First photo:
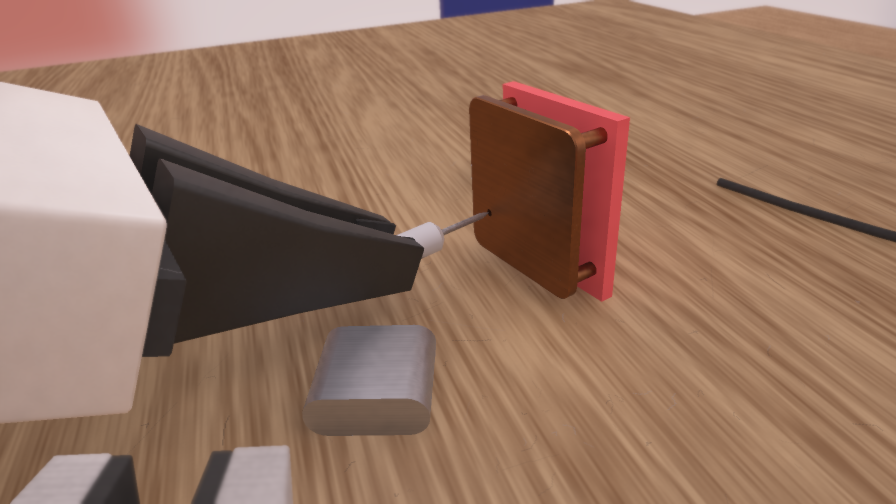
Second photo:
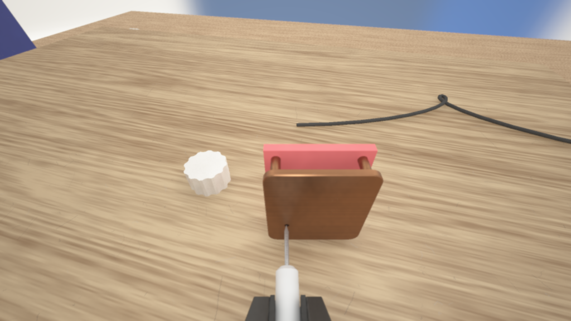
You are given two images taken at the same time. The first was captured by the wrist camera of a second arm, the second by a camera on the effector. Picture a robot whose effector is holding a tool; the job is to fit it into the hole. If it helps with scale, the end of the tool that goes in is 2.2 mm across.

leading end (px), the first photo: (488, 212)
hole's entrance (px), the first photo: (489, 212)
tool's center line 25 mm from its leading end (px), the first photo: (431, 237)
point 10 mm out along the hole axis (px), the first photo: (467, 220)
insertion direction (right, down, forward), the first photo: [0.83, -0.32, 0.45]
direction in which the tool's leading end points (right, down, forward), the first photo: [0.82, -0.37, 0.43]
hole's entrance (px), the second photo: (286, 225)
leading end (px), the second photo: (286, 225)
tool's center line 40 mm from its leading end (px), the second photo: (287, 311)
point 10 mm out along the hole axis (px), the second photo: (286, 242)
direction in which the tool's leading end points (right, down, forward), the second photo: [-0.01, -0.74, 0.68]
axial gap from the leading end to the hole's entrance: 0.2 mm
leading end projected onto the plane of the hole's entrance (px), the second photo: (286, 225)
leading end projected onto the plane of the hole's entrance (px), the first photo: (489, 212)

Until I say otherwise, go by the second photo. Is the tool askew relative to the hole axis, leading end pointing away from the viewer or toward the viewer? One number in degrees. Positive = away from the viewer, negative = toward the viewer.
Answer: -3

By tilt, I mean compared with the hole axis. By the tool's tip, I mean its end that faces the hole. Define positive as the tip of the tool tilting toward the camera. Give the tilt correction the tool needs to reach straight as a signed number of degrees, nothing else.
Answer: -3

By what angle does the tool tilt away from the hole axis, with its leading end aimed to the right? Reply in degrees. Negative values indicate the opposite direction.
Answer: -1
